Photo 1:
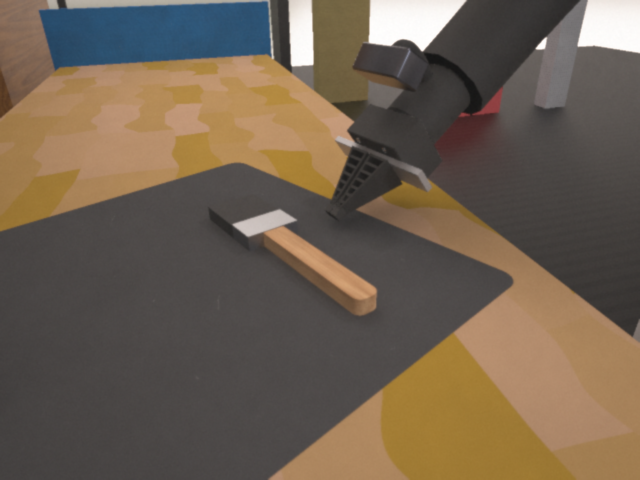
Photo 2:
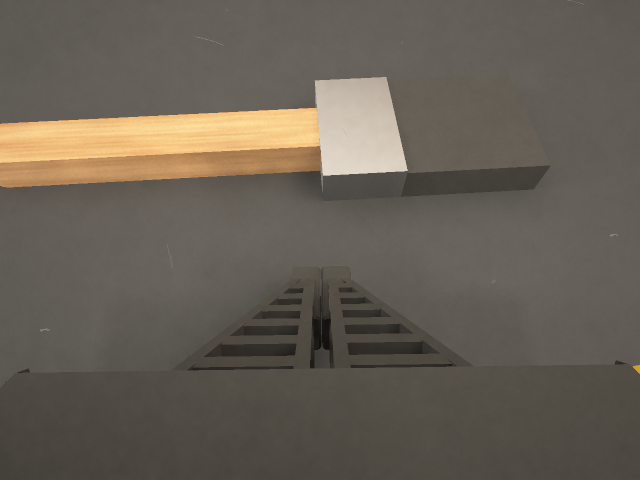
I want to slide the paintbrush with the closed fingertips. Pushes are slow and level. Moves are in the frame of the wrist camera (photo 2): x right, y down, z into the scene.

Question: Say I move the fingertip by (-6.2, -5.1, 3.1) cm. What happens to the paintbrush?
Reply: It slides, and turns clockwise by about 10° (seen from above).
